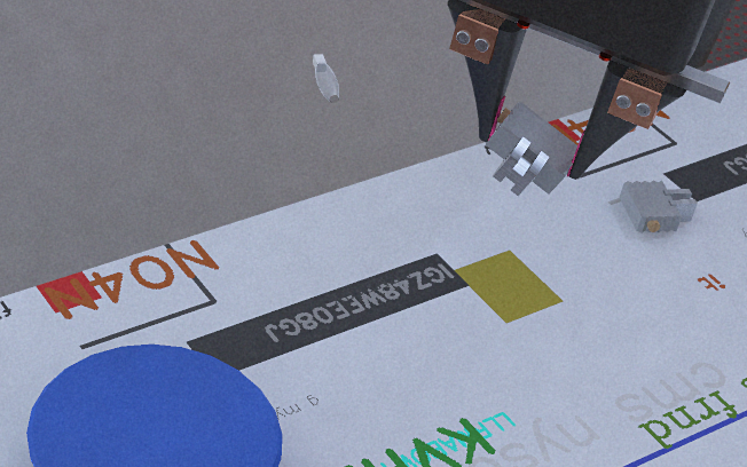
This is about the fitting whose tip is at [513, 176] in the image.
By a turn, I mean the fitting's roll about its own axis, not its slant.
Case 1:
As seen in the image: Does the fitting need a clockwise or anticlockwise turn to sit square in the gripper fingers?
anticlockwise

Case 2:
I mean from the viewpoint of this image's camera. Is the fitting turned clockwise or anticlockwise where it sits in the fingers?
clockwise

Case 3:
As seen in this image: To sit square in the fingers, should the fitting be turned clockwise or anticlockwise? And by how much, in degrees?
anticlockwise, 19°

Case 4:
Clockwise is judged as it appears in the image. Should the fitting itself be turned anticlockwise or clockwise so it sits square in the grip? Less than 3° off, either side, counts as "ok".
anticlockwise

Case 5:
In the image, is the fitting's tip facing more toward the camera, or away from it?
toward
